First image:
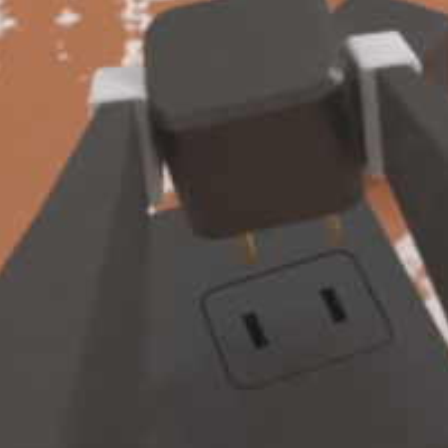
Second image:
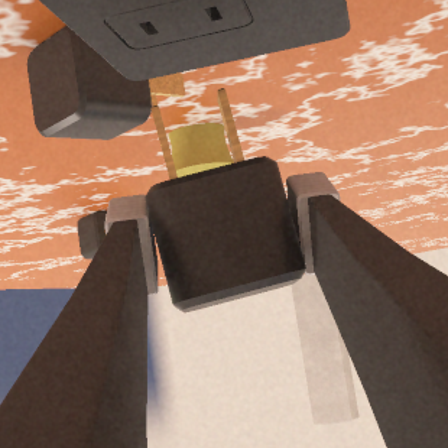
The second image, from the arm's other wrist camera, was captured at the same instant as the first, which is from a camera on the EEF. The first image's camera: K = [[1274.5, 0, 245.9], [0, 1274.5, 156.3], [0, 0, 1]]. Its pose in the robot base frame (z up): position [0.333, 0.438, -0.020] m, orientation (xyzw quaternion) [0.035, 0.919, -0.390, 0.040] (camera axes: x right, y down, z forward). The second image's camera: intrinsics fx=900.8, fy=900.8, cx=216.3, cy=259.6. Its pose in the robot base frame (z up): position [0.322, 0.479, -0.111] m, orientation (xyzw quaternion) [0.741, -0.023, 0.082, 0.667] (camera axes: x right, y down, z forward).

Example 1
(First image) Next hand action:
Tilt the held plug's back end 6° right, pivoting on its tip. Turn it 12° counterclockwise, as seen from its back end. Shift the held plug 0.9 mm left and 1.3 mm toward the camera. Then push it straight in.
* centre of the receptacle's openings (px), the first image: [294, 317]
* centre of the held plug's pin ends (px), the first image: [292, 244]
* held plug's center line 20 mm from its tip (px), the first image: [265, 146]
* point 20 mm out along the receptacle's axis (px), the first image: [284, 228]
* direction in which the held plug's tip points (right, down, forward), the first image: [0.21, 0.70, 0.68]
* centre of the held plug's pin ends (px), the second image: [188, 101]
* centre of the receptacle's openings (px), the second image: [181, 21]
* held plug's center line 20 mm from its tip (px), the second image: [215, 203]
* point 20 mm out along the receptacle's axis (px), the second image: [197, 124]
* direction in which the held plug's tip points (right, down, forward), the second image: [-0.26, -0.96, 0.08]
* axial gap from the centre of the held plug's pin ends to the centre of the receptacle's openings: 15.0 mm
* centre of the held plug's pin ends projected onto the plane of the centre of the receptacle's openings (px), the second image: [176, 24]
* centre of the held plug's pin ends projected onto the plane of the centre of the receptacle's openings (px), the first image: [299, 309]
